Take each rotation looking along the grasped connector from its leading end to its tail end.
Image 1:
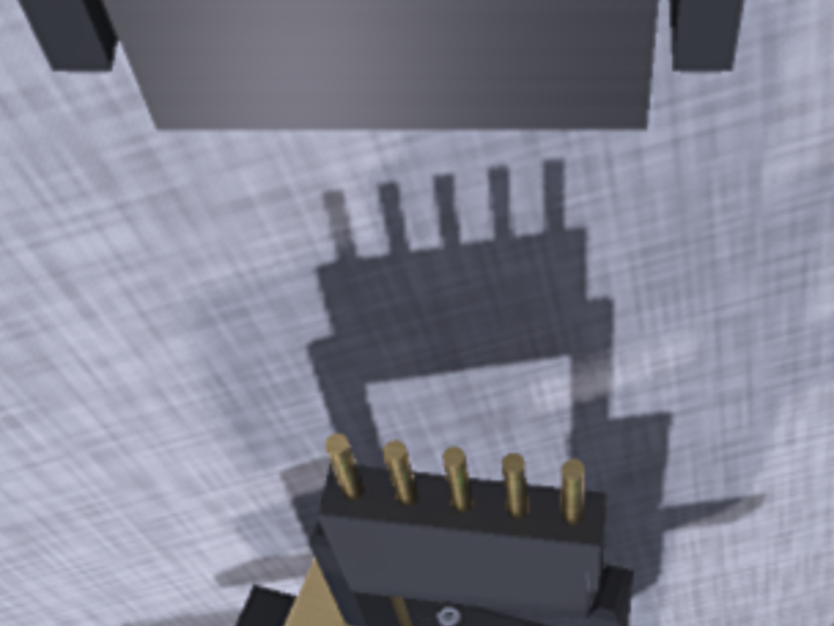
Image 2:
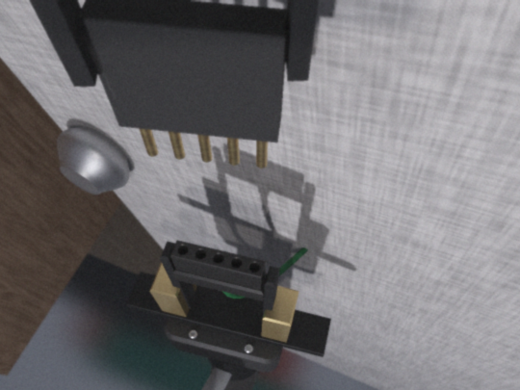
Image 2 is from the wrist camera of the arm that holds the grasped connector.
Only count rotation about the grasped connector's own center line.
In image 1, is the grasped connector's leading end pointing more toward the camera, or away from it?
Toward
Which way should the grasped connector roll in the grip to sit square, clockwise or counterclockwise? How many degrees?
Clockwise, 9°
